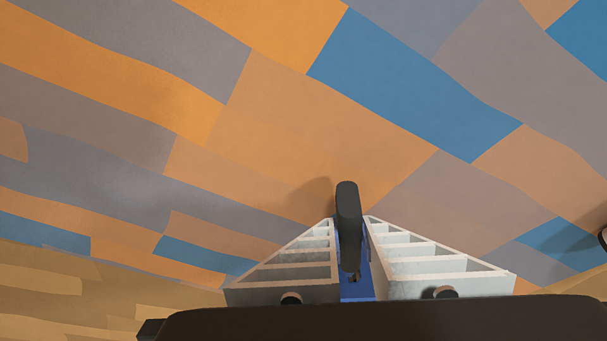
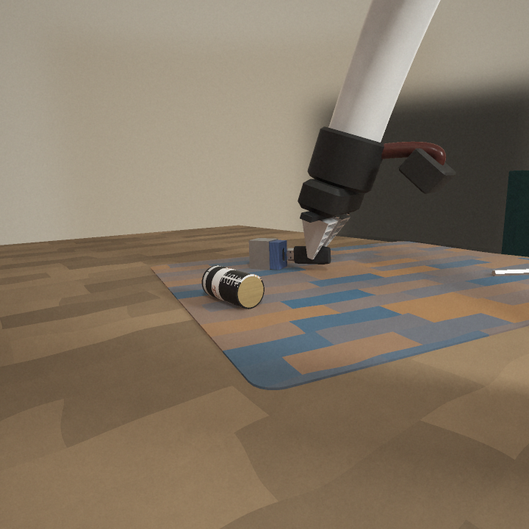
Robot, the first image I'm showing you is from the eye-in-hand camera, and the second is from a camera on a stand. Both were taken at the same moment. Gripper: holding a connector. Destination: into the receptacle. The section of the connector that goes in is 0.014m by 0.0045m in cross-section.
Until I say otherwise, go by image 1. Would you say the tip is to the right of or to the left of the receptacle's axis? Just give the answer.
left

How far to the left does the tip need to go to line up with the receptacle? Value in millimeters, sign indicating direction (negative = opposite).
-2

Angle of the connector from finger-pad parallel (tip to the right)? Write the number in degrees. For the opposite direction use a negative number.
0.0

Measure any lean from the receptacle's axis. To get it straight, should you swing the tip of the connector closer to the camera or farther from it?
closer

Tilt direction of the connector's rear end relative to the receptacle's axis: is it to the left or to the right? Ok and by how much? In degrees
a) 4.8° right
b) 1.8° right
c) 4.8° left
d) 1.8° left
b

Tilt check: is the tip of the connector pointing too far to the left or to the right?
left
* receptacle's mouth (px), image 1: (353, 267)
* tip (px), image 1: (348, 262)
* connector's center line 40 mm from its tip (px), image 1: (348, 211)
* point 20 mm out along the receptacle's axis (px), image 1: (352, 244)
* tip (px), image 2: (288, 254)
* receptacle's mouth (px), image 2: (283, 254)
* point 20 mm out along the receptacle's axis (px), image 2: (300, 255)
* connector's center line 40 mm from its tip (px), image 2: (322, 255)
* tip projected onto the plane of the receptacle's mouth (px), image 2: (284, 254)
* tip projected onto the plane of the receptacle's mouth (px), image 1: (349, 267)

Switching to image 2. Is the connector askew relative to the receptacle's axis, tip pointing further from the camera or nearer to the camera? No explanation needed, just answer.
further

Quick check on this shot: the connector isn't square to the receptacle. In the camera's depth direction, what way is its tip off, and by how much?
Away from the camera, 2.1°
